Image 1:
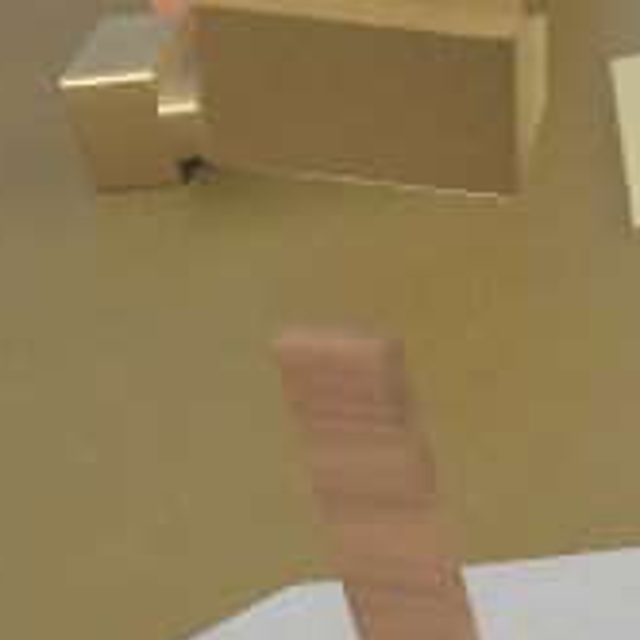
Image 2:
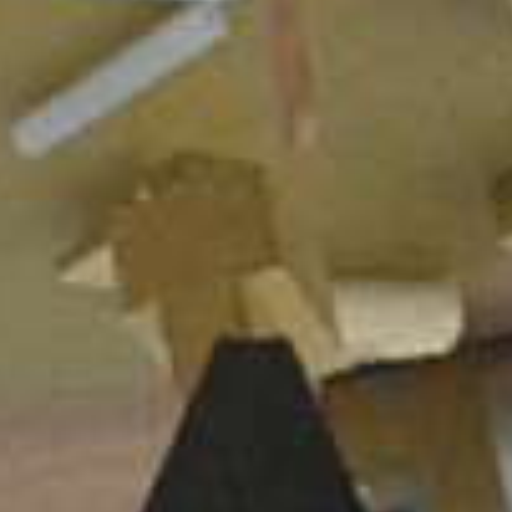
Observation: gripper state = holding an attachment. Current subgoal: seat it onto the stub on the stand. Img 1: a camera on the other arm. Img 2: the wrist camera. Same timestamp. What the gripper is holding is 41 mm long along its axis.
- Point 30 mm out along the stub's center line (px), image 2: [367, 458]
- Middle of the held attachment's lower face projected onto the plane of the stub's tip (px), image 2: [204, 143]
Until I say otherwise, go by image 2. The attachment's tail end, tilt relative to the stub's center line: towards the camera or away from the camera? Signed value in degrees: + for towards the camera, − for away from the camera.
13.1
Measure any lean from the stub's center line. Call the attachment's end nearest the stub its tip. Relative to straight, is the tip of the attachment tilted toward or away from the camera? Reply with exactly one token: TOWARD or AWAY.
AWAY
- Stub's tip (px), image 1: [332, 331]
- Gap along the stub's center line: 9.3 mm
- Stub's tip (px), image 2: [302, 134]
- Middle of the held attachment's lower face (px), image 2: [219, 240]
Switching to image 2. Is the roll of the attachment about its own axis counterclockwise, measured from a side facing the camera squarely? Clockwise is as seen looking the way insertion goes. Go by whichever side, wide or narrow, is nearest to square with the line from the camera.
Yes
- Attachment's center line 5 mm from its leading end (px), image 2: [229, 289]
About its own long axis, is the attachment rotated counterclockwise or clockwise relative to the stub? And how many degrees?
19.0 degrees counterclockwise
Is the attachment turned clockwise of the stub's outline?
No.
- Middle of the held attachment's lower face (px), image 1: [379, 131]
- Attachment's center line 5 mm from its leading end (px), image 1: [375, 56]
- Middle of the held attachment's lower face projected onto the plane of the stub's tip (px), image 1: [414, 269]
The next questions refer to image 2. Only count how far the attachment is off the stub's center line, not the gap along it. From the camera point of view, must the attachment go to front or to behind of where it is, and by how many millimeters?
To behind, 1.8 mm
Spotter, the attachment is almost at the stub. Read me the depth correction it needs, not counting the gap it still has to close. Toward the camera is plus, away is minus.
-1.8 mm
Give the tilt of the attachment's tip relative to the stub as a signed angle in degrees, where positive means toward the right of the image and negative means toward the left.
-1.6°
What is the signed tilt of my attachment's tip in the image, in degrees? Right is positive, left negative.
-1.6°
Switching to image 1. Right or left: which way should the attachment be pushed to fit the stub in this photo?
It should be pushed to the left.
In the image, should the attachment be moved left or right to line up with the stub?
Left
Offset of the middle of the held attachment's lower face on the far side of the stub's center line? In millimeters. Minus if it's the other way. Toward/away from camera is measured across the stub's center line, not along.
6.5
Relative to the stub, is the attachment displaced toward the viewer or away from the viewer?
Away from the viewer
